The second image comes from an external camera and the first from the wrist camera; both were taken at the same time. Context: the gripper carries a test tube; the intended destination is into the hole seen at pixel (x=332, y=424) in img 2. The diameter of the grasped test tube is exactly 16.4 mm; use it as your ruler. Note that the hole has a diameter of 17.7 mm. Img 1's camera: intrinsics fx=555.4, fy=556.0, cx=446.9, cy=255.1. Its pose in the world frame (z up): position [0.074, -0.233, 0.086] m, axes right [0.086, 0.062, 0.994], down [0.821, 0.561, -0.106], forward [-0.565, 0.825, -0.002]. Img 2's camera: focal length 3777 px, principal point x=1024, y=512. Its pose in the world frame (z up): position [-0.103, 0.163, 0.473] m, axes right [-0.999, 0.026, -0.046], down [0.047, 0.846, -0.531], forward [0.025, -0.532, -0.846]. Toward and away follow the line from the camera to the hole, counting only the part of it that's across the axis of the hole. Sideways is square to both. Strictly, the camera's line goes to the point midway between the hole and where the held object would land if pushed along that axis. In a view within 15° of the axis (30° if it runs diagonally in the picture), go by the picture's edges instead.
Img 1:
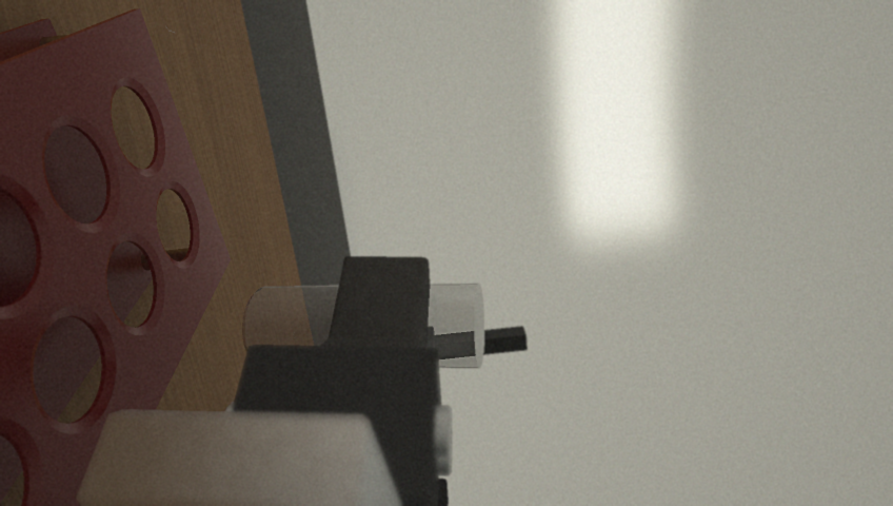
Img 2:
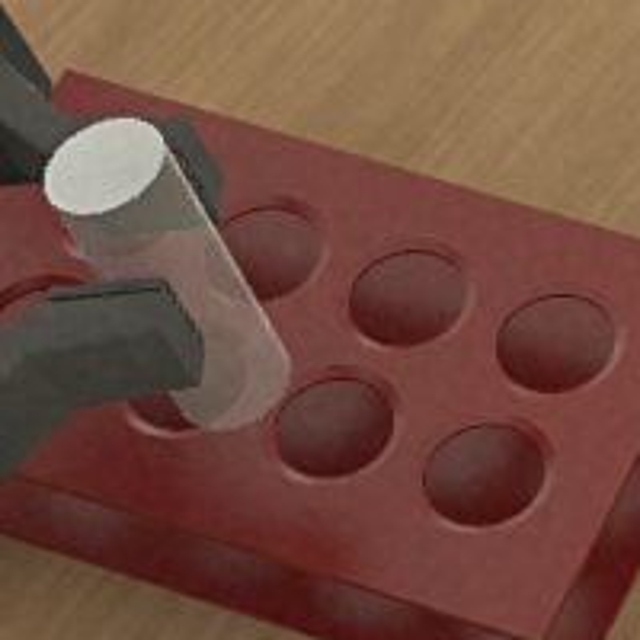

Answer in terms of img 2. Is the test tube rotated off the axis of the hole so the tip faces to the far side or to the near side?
near side

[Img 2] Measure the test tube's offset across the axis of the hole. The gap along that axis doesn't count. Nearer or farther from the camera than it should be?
nearer
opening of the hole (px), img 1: x=138, y=283
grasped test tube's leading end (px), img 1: x=261, y=325
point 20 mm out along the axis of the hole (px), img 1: x=235, y=273
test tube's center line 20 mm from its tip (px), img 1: x=352, y=325
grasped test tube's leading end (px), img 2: x=237, y=387
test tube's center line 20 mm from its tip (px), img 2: x=181, y=294
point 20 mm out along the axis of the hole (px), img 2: x=303, y=345
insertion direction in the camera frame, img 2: [0.05, 0.53, 0.85]
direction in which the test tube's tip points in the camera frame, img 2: [0.21, 0.60, 0.77]
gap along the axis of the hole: 23 mm
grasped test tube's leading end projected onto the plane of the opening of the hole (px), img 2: x=273, y=477
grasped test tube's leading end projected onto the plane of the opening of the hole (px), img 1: x=151, y=337

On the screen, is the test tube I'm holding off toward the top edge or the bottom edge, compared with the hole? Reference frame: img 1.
bottom

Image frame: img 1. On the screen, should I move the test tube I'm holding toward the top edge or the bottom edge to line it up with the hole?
top
